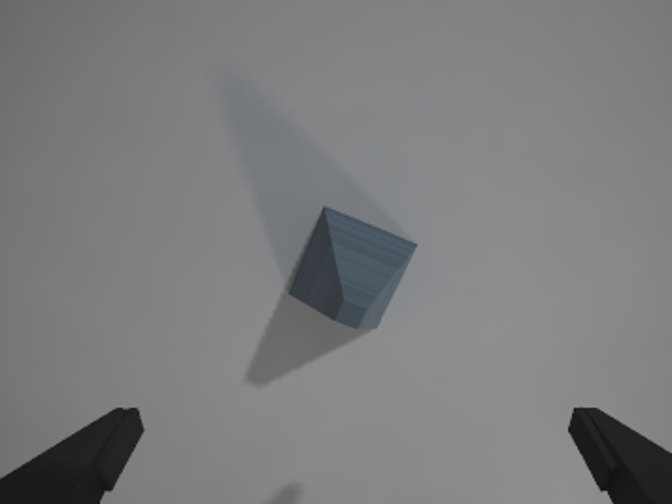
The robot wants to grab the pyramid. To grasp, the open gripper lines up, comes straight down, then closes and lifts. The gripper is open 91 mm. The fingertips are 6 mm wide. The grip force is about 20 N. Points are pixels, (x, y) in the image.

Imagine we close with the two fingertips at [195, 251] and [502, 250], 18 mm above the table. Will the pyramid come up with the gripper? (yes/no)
no
